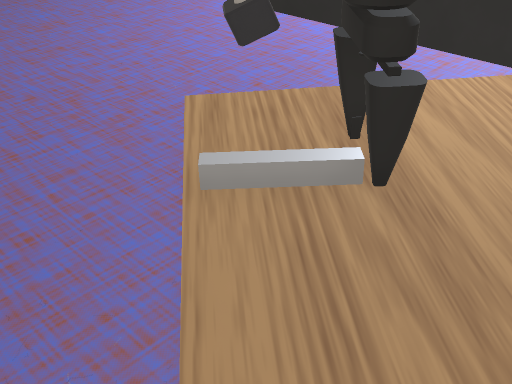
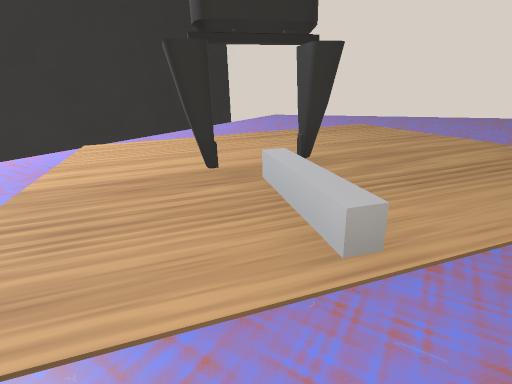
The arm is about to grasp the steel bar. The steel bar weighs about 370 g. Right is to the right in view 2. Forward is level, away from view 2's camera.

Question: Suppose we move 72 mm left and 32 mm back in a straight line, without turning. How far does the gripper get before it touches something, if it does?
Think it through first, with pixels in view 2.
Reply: Path of the gripper's tip: (260, 162) to (155, 176)
Height above the table: 11 mm to 11 mm
After 16 mm, a finger hits the steel bar at (284, 147).
Answer: About 16 mm
